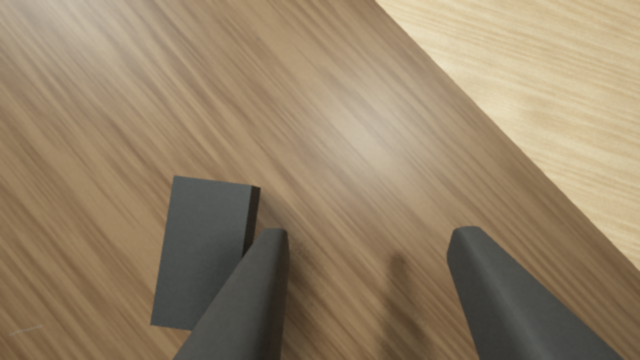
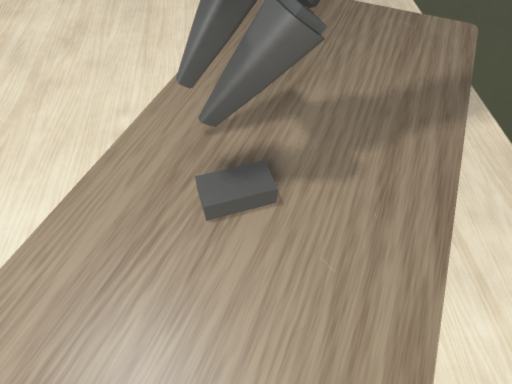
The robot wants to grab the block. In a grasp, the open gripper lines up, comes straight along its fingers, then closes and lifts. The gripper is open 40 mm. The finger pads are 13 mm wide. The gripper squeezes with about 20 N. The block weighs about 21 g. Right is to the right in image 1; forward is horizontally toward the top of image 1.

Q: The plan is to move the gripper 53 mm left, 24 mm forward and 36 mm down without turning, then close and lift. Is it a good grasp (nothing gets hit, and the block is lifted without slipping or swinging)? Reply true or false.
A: true

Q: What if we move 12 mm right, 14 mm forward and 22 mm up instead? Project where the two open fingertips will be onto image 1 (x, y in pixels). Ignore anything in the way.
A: [341, 181] and [556, 179]

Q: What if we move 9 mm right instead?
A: [324, 244] and [486, 243]

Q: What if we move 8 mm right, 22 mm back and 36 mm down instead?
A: [321, 294] and [435, 293]
